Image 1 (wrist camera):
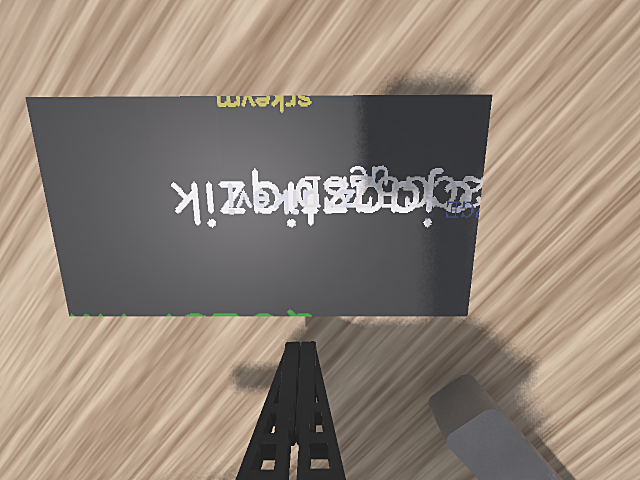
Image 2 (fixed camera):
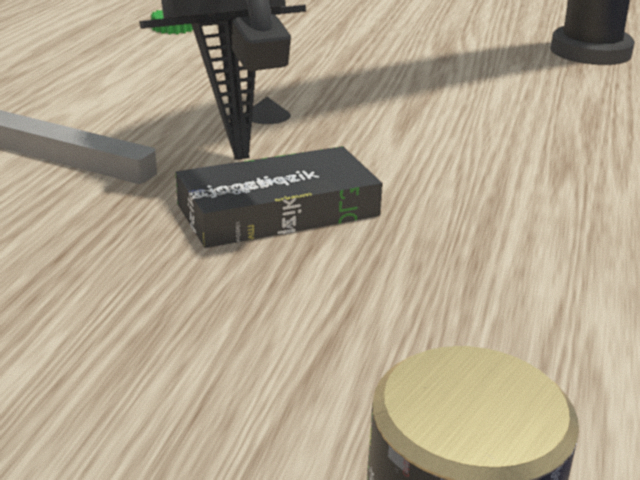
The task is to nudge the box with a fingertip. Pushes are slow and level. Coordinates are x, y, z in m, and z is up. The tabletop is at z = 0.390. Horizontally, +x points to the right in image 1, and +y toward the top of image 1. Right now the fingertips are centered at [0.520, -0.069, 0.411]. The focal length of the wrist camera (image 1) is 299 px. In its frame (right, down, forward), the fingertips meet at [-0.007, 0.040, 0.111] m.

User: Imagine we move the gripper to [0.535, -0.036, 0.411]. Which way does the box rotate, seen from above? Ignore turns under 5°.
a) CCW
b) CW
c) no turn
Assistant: a

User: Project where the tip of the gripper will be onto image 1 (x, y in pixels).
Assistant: [344, 261]

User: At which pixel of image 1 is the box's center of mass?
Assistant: [270, 209]

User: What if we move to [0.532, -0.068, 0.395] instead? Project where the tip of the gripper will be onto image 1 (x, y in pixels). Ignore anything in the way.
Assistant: [331, 324]

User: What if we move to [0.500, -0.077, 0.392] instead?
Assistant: [259, 337]
